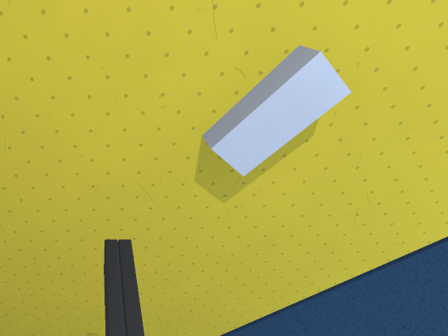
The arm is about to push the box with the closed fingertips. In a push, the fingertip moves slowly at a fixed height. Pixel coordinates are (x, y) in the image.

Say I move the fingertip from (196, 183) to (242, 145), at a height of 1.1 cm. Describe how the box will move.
It slides along with almost no turn.
